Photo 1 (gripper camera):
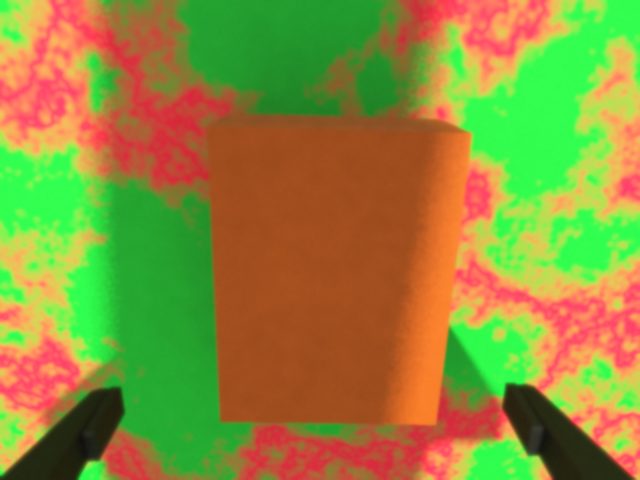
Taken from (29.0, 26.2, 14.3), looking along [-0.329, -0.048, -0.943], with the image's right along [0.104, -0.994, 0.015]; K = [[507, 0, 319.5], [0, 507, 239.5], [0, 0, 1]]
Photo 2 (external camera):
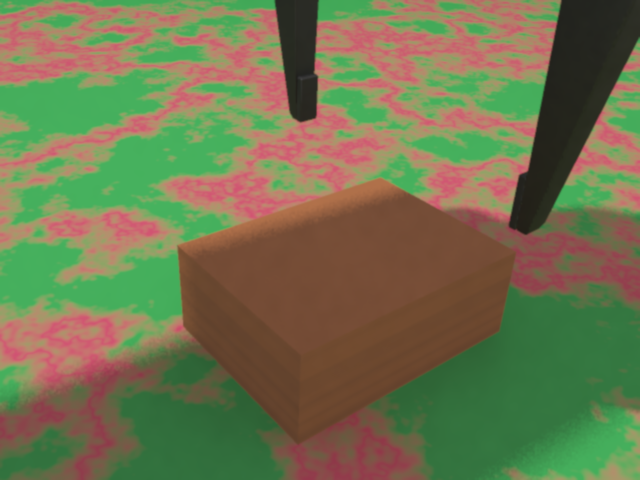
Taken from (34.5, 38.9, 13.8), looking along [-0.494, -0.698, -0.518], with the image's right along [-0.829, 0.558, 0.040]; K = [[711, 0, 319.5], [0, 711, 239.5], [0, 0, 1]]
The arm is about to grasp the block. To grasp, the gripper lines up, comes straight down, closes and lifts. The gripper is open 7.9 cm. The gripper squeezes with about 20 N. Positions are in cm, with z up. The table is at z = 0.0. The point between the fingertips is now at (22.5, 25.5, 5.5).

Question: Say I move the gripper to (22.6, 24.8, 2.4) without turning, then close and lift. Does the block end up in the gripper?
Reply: Yes.

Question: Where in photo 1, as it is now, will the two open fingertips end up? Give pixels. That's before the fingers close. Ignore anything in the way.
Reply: (191, 322) and (488, 319)

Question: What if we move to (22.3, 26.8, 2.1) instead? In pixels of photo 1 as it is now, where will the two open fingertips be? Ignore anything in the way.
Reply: (119, 319) and (410, 317)

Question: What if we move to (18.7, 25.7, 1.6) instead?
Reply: (165, 424) and (425, 421)

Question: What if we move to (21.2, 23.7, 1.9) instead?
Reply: (232, 362) and (509, 359)

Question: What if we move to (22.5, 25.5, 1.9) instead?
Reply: (169, 316) and (456, 314)

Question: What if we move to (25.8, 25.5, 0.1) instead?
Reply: (187, 182) and (462, 180)

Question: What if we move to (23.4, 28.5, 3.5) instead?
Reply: (22, 302) and (358, 300)
